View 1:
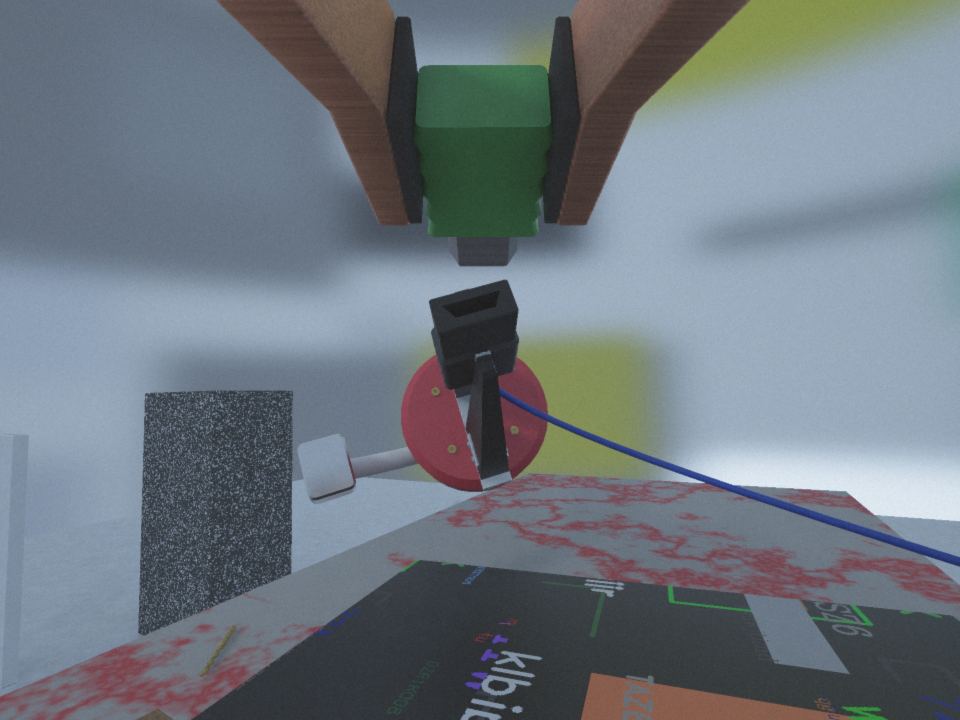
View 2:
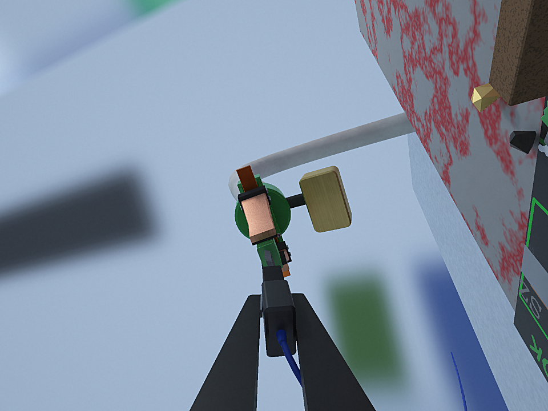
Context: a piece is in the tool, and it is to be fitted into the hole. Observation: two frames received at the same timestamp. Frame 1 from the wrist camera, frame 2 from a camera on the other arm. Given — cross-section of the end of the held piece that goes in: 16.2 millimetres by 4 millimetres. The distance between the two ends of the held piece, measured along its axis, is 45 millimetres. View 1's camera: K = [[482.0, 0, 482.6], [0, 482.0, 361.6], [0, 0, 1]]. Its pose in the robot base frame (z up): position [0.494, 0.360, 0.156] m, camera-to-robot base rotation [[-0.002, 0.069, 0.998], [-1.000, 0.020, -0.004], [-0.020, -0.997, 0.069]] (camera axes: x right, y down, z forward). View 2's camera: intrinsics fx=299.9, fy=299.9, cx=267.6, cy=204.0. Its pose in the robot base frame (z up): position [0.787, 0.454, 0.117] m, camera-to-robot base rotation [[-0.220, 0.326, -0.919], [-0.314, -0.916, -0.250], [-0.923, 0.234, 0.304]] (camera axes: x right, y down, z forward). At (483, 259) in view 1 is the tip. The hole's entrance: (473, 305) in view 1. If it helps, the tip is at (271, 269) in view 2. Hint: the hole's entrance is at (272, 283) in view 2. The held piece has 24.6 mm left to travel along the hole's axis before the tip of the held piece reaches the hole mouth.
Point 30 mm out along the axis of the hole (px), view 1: (470, 242)
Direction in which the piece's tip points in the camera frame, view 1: [0.00, 0.36, 0.93]
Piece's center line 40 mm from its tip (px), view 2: (268, 247)
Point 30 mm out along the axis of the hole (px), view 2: (268, 263)
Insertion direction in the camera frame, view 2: [0.07, 0.24, -0.97]
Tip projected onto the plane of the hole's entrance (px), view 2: (275, 287)
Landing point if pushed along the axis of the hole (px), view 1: (483, 308)
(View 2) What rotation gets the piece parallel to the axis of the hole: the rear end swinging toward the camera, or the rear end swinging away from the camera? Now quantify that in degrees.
0°
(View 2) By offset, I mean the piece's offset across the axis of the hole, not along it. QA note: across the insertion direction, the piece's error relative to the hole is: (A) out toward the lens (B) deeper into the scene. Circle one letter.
B
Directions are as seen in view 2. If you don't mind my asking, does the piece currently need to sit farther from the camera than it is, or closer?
closer
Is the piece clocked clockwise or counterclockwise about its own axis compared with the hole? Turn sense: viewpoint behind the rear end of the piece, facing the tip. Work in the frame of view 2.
Clockwise
